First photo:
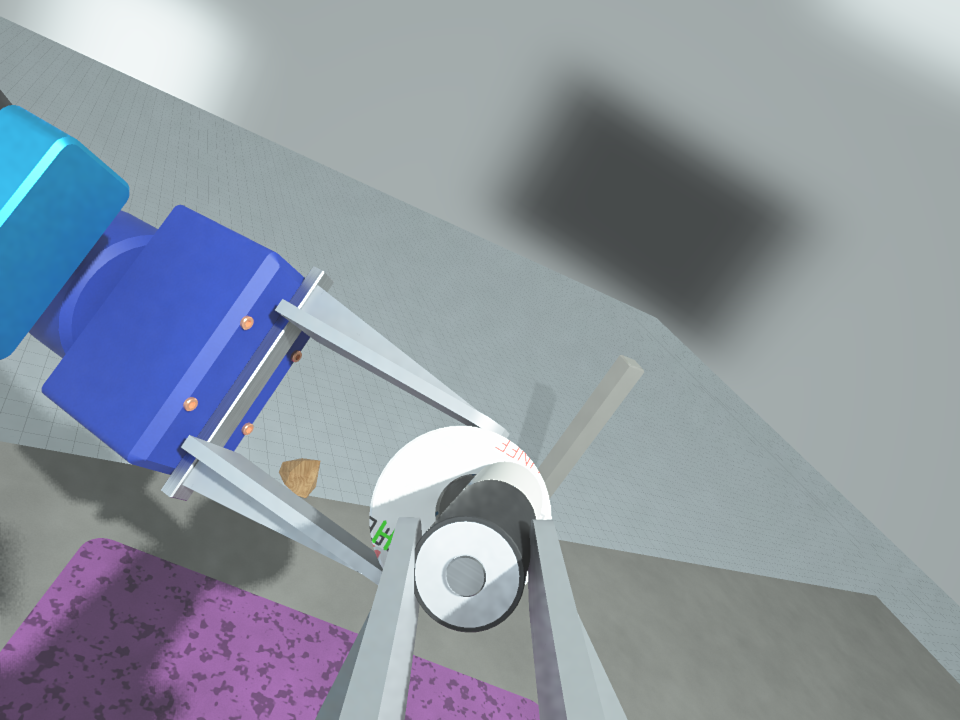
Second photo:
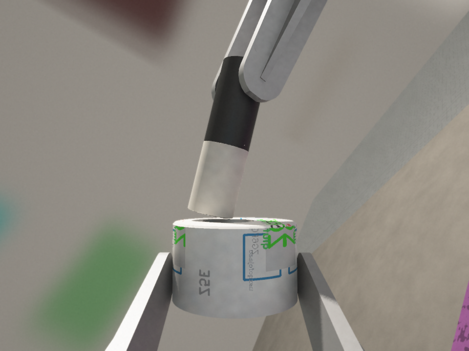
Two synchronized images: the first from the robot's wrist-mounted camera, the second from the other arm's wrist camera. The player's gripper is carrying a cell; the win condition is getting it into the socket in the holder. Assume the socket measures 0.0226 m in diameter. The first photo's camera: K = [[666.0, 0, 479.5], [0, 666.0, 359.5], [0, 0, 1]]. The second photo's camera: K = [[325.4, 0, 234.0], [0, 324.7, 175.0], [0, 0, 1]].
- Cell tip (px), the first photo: x=505, y=498
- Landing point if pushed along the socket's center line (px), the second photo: x=210, y=219
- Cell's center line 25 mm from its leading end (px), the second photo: x=222, y=160
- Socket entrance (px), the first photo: x=474, y=513
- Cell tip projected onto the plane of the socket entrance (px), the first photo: x=505, y=498
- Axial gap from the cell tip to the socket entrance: 3 mm
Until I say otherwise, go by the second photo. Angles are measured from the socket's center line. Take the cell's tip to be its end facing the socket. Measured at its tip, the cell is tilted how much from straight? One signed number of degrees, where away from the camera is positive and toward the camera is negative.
+3°
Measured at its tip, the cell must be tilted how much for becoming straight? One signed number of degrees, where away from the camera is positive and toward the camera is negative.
-3°
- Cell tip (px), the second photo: x=210, y=213
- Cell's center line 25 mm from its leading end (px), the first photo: x=495, y=518
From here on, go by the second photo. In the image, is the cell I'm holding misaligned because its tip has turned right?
No
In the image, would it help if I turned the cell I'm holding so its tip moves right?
Yes
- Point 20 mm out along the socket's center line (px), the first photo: x=475, y=516
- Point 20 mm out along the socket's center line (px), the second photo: x=228, y=175
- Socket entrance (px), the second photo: x=228, y=220
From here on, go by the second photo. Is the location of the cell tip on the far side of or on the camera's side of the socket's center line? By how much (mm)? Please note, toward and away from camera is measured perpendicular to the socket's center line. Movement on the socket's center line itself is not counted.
6 mm to the far side
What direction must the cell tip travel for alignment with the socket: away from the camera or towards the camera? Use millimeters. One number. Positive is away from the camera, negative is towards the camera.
-6
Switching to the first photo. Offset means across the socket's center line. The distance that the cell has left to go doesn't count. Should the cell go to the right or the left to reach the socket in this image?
The left
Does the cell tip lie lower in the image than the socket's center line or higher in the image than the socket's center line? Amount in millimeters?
4 mm higher
